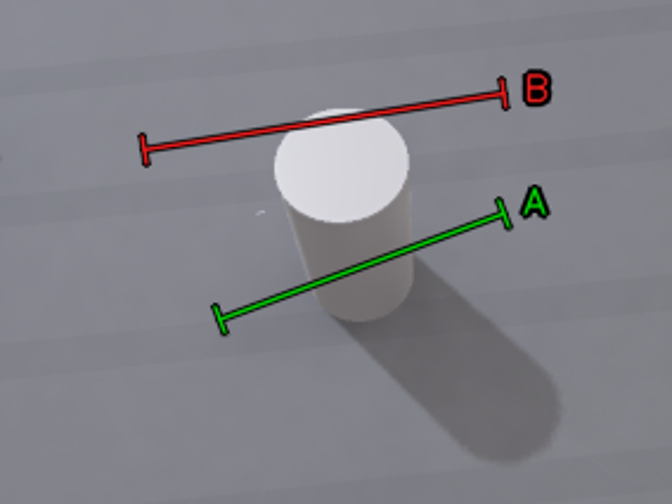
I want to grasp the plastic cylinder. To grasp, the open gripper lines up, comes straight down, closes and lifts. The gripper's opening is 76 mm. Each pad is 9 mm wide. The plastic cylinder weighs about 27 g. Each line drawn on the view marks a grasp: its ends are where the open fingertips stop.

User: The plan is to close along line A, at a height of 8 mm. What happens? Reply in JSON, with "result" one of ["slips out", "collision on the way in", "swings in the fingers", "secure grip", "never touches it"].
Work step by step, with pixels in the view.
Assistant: Open fingertips: (219, 319) and (503, 213)
Way in: clear.
The fingers overlap it by 44 mm from their tips.
Width at the pads: 26 mm
Once gripped, the pads press on it head-on.
Weight: about 27 g
Center of mass: (352, 224), 2 mm horizontally from the middle of where it's gripped
The pads can hold that.
Answer: {"result": "secure grip"}
